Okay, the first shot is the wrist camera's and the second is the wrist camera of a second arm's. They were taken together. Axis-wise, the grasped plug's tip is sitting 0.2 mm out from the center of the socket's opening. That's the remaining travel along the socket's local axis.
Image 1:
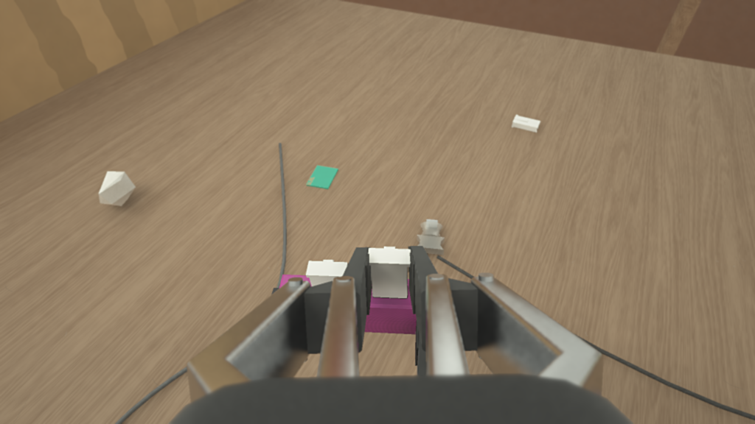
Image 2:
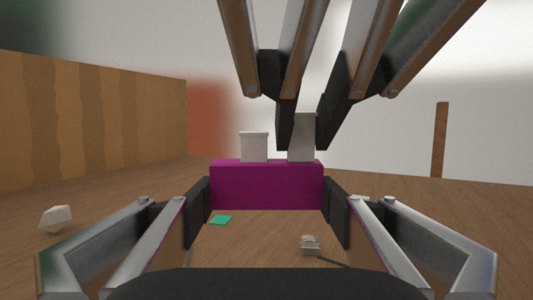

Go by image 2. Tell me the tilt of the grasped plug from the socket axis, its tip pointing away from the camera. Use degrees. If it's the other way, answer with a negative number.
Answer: 0
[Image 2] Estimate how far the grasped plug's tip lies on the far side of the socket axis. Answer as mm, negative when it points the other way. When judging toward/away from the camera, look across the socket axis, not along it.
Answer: 0
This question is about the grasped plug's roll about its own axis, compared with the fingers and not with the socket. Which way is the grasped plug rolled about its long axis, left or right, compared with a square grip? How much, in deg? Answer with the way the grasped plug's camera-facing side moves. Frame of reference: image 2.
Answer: Left, 4 degrees
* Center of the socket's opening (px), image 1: (390, 291)
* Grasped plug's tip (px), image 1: (390, 291)
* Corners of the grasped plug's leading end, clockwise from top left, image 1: (373, 284), (407, 285), (407, 298), (372, 297)
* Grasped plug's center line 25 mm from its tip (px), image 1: (389, 260)
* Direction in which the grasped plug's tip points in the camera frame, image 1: [0.04, 0.65, 0.76]
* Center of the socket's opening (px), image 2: (300, 160)
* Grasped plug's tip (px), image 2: (300, 160)
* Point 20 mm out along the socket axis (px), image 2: (301, 127)
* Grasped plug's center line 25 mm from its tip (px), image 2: (301, 118)
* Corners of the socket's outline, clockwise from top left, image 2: (286, 159), (313, 159), (315, 162), (287, 162)
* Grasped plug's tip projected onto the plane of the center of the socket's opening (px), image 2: (300, 160)
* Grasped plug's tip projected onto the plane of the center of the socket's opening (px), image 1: (390, 291)
